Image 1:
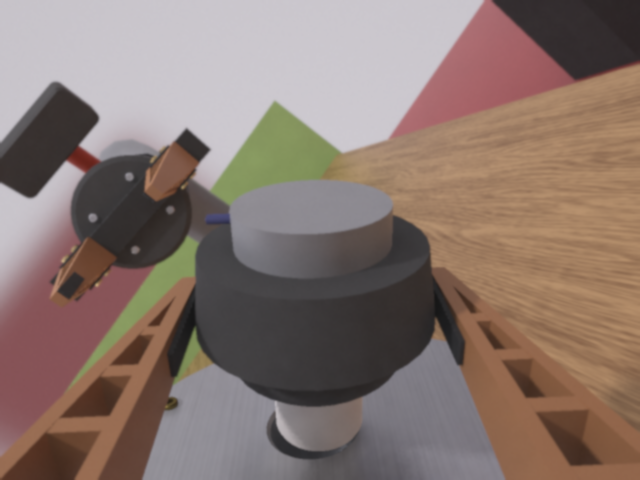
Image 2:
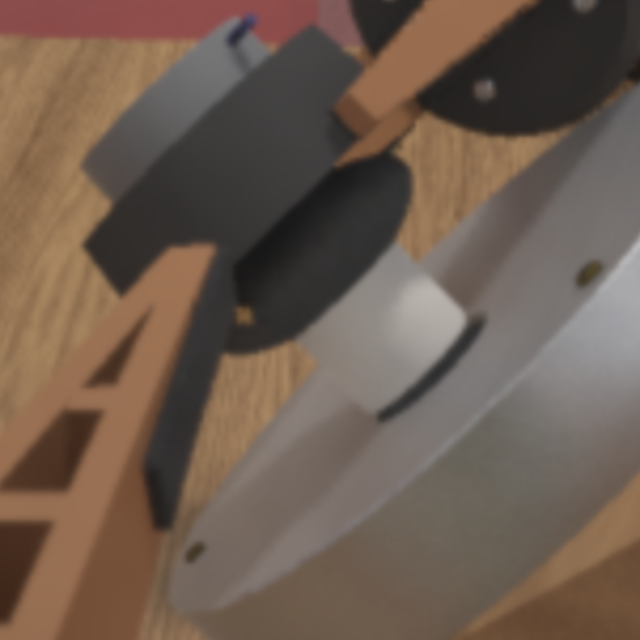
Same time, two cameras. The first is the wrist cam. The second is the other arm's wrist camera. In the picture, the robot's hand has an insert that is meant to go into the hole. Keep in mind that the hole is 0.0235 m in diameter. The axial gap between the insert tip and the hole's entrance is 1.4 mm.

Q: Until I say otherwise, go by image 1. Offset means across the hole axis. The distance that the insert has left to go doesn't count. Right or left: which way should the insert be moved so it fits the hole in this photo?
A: left
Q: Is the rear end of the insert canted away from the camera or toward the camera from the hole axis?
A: Toward
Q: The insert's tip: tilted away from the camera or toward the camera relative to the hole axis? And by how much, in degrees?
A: Away, 2.7°
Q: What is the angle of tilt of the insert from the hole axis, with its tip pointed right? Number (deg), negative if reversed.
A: -1.6
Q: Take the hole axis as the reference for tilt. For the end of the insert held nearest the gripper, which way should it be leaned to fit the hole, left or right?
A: left
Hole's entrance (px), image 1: (312, 424)
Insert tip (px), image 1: (319, 419)
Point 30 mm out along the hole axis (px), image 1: (305, 328)
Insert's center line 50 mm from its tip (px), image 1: (313, 252)
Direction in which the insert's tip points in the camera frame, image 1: [0.03, 0.92, 0.39]
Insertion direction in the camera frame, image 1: [0.06, 0.93, 0.35]
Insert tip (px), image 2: (418, 365)
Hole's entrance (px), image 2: (431, 366)
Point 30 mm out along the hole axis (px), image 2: (305, 237)
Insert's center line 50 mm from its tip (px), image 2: (208, 147)
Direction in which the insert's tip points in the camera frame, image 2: [0.68, 0.72, 0.09]
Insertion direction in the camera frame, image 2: [0.68, 0.72, 0.14]
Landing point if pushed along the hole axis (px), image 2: (424, 371)
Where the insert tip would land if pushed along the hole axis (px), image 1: (319, 424)
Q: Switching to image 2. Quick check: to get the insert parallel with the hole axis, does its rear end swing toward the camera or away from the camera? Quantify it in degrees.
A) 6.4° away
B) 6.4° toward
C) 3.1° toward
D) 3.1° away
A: C
